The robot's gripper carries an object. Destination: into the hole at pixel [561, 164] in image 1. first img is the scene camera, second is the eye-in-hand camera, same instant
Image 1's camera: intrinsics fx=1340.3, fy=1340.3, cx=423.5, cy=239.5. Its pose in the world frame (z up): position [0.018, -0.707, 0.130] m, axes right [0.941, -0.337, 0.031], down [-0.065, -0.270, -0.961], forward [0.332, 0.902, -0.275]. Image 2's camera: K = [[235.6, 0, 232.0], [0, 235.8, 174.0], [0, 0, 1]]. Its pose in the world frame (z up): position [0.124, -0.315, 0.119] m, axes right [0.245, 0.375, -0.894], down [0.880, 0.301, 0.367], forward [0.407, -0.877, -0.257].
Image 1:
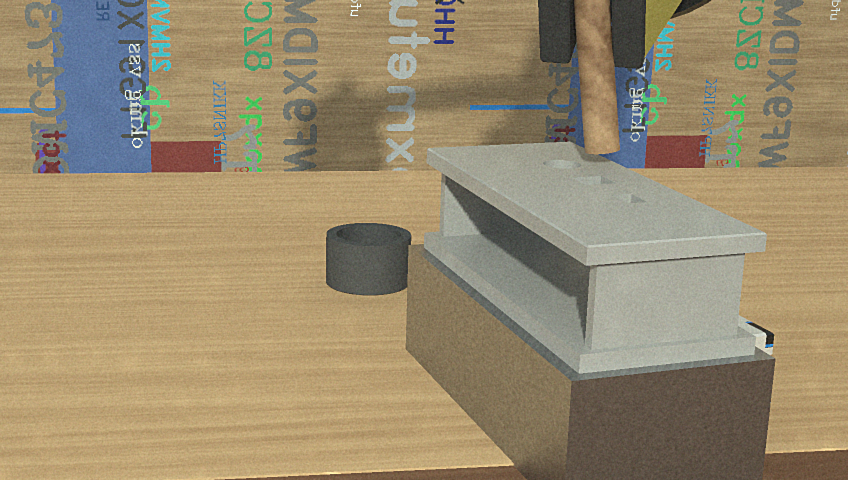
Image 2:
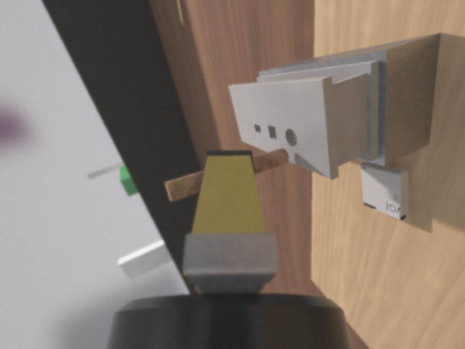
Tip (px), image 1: (602, 150)
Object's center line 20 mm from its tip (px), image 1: (596, 70)
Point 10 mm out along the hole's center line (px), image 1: (564, 124)
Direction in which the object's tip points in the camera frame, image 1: [0.10, 0.96, 0.25]
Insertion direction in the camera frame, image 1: [-0.03, 0.96, 0.28]
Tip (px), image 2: (283, 155)
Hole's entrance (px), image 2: (291, 137)
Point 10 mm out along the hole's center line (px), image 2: (274, 144)
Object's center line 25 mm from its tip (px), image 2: (241, 169)
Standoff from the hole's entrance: 4 mm
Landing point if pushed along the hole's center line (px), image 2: (289, 153)
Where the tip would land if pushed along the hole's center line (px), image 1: (601, 165)
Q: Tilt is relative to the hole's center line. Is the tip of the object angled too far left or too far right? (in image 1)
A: Too far right
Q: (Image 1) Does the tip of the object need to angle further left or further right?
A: Further left
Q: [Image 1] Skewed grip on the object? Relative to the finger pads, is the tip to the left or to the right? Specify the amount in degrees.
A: Right, 8 degrees
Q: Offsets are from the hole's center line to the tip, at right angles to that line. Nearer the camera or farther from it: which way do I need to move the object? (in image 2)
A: Nearer the camera.
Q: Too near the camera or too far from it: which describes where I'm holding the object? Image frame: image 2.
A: Too far from it.
